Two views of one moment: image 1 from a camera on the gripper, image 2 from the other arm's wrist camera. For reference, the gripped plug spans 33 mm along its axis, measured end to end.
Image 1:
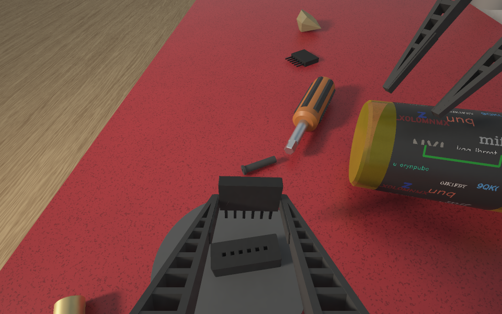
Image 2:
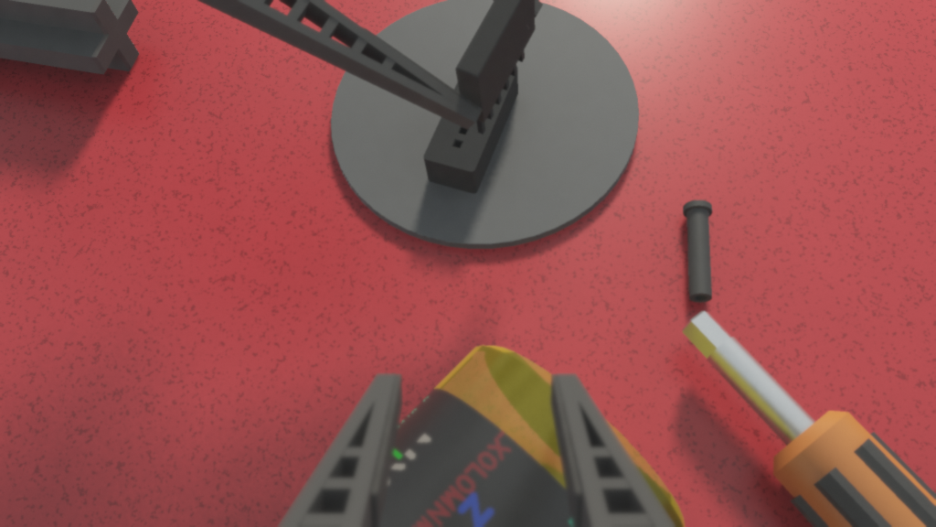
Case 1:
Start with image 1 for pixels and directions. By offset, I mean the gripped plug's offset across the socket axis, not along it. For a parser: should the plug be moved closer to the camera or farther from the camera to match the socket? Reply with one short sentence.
It should be moved closer to the camera.
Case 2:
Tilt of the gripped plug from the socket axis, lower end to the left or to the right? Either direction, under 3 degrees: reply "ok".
Left
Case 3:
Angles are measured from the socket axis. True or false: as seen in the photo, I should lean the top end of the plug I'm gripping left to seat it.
True
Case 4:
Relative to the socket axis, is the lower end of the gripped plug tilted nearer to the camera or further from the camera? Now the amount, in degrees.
Nearer, 1 degree
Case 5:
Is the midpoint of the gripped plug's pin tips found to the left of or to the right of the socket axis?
Right
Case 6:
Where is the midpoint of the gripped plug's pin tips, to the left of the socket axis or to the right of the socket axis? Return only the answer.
Right
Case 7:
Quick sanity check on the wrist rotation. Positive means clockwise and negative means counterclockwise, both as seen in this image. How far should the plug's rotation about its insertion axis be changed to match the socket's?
-7°
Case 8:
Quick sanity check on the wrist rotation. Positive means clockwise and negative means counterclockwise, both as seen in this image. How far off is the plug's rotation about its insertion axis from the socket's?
7°
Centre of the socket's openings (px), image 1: (245, 251)
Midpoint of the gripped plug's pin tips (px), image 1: (248, 217)
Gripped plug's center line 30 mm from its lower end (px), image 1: (250, 185)
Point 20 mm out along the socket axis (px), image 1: (241, 236)
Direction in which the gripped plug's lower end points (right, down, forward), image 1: [-0.04, 0.70, 0.71]
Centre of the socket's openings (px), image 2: (471, 111)
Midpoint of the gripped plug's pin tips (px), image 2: (501, 94)
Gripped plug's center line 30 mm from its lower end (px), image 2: (496, 28)
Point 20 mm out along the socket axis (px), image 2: (467, 67)
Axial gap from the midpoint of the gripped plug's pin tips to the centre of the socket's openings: 17.9 mm
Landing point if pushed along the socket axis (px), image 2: (503, 132)
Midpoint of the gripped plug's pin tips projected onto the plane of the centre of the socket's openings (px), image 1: (250, 231)
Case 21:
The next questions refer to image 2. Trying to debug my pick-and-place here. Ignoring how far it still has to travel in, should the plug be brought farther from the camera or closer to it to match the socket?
Farther
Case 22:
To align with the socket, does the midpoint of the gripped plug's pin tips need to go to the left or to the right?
Left
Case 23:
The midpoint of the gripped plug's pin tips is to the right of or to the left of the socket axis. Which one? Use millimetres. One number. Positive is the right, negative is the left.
9.1
